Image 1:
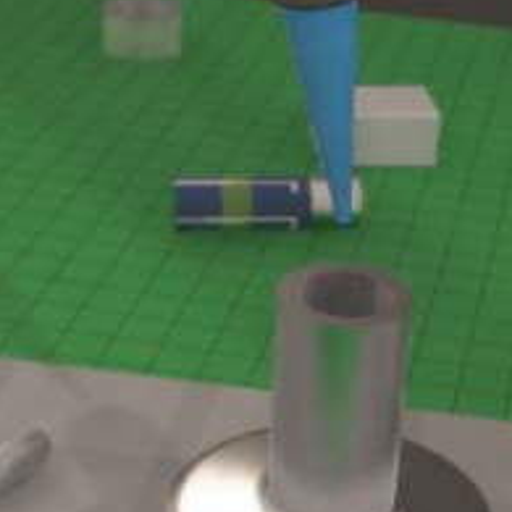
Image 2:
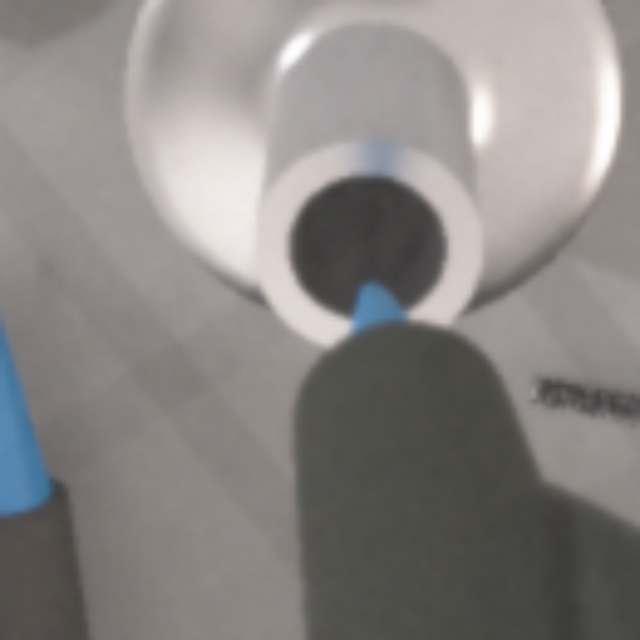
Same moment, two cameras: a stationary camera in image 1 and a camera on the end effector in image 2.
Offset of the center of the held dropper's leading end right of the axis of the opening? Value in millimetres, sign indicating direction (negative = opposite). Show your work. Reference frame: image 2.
Leading end at [373, 295], opening at [367, 249]
Gap along the axis ≈ 11.3 mm
Pushed straight in, it lands at [374, 239]
Its miss has a component of 6.6 px right
Scale that way ≈ 12.18 px/mm
Offset = 6.6 / 12.18 = 0.5 mm
=> 0.5
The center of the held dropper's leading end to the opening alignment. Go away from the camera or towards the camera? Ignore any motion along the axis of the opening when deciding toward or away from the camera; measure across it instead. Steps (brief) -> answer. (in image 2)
Image 2: leading end at [373, 295], opening at [367, 249]
Image 1: leading end at [343, 219], opening at [345, 294]
Let g be the gap along the axis, d the offset away from image 2's camera, and s the offset to the right in image 2
s ≈ 0.5 mm
In image 2 it looks 3.6 mm out along the axis: 0.39 g + 0.92 d = 3.6
In image 1 it looks 9.9 mm out along the axis: 0.88 g + 0.34 d + 0.31 s = 9.9
Solving: g = 11.4 mm, d = -0.9 mm
=> Away
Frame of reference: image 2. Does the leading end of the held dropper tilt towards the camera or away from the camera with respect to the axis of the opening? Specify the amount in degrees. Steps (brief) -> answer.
If it were straight, the held dropper would be seen about 24° from end-on
It's seen about 15° from end-on
Its back end leans 24 - 15 = 9° towards the camera, so its leading end points away from the camera
=> Away, 9 degrees
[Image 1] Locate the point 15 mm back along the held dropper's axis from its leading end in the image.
[332, 118]
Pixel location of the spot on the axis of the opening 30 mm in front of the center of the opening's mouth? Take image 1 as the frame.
[360, 87]
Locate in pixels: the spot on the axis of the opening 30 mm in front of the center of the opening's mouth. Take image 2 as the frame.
[361, 415]
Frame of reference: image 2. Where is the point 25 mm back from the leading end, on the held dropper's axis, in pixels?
[394, 389]
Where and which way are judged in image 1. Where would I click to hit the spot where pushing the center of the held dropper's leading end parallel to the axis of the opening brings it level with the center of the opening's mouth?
[338, 294]
